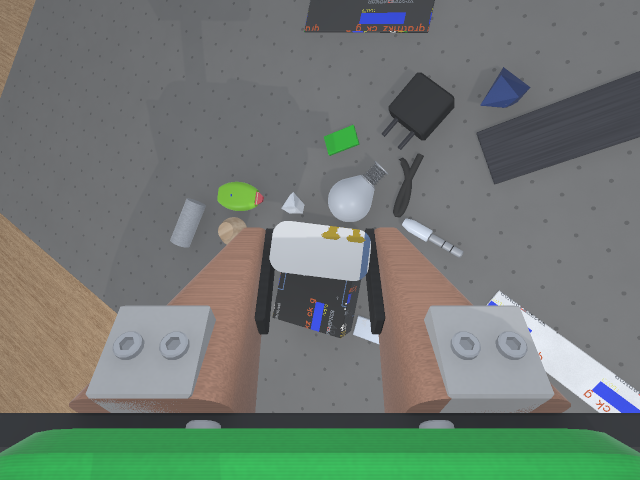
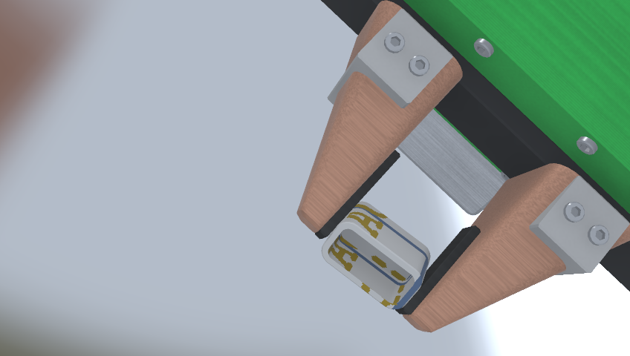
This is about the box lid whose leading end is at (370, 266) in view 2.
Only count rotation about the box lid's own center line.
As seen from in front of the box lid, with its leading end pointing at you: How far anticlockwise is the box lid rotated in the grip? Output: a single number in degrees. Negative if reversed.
7
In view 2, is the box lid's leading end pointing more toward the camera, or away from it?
Toward
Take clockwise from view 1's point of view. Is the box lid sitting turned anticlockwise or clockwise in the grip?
Clockwise
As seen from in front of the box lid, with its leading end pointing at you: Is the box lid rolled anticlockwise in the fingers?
Yes
